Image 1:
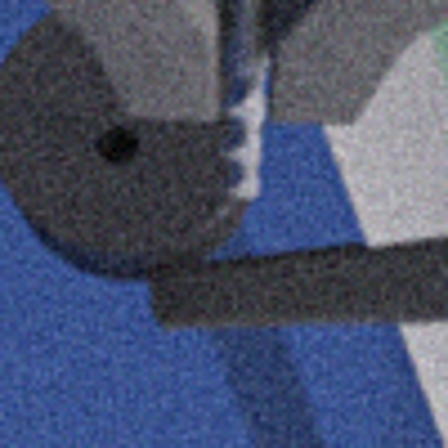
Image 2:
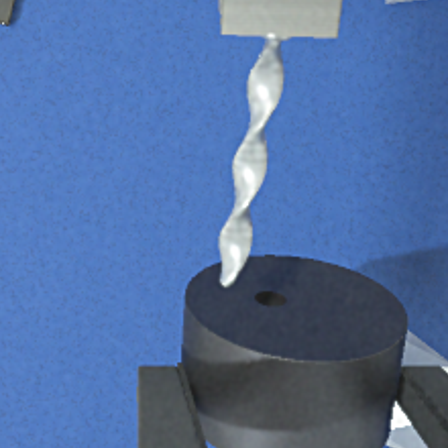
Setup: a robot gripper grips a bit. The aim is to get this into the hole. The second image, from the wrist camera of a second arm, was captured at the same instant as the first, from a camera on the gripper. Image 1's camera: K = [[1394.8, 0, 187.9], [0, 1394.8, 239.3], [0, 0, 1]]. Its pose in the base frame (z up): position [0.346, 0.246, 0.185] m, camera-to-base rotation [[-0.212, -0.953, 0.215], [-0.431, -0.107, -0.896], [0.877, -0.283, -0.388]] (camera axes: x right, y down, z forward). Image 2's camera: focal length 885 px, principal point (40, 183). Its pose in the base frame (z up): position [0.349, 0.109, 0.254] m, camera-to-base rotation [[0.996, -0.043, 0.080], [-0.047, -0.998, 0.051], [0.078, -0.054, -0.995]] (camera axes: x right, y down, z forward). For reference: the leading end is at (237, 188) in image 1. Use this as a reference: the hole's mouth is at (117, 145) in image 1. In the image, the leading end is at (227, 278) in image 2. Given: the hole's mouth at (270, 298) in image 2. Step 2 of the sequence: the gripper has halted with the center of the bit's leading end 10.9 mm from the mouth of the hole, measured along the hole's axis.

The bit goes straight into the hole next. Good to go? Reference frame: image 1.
No. Tilt the bit's tail end 6° closer to the camera, pivoting on its leading end. Move the bit 14 mm left and 10 mm farther from the camera. Then push it straight in.
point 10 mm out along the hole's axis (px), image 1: (111, 121)
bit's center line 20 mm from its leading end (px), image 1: (240, 120)
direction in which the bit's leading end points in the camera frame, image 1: [0.02, 0.31, 0.95]
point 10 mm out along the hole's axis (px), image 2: (275, 243)
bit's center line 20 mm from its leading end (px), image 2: (252, 148)
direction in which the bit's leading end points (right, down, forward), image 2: [-0.09, 0.92, 0.39]
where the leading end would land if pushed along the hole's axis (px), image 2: (222, 344)
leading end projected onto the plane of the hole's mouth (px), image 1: (236, 210)
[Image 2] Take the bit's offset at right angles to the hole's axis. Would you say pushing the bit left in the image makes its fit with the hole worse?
Yes
